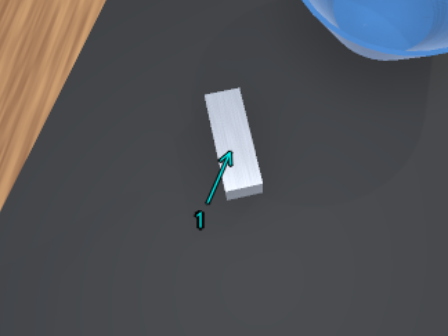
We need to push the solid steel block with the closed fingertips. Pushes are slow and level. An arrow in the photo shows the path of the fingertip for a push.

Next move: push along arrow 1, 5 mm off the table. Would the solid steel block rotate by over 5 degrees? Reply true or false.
true
